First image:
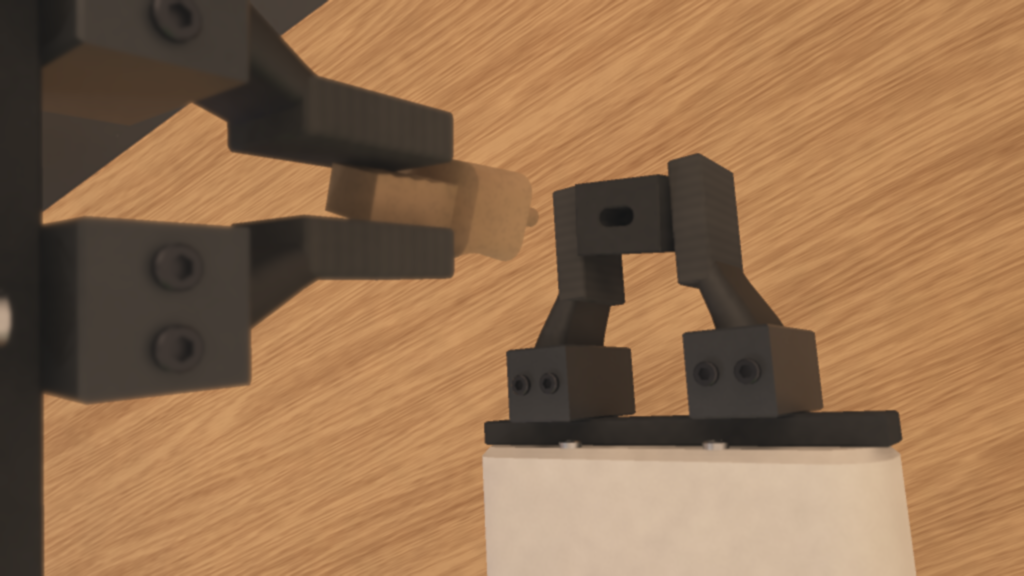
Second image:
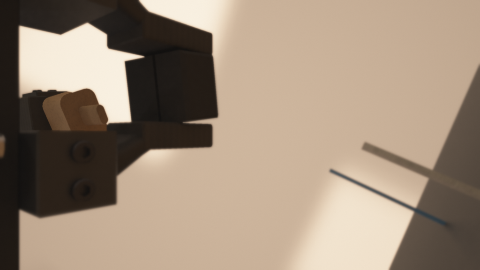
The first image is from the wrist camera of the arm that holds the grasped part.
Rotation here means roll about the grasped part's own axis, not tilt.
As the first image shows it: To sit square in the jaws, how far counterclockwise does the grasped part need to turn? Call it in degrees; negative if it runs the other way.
15.5

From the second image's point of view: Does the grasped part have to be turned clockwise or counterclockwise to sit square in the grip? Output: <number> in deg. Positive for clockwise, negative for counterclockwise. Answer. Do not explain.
15.5

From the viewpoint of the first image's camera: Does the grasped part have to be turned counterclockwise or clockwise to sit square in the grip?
Counterclockwise
